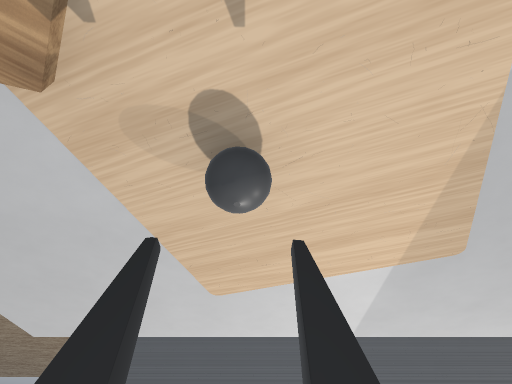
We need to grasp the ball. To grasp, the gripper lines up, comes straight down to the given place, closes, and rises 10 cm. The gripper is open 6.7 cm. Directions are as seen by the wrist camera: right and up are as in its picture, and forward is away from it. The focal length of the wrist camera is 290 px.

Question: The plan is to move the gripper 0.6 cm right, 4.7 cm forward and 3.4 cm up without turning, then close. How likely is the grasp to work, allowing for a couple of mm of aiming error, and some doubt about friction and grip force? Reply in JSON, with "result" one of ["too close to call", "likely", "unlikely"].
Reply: {"result": "likely"}

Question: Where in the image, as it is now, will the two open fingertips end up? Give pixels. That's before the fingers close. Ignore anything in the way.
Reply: [192, 179] and [292, 181]

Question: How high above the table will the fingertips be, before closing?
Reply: 2.4 cm

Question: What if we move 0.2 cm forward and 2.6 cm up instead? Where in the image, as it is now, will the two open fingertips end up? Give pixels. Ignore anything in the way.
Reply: [160, 189] and [291, 192]

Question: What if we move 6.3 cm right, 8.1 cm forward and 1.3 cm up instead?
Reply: [273, 208] and [358, 209]

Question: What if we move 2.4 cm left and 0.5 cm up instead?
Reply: [111, 232] and [245, 234]

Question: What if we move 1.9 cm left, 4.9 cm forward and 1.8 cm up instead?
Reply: [155, 203] and [254, 205]
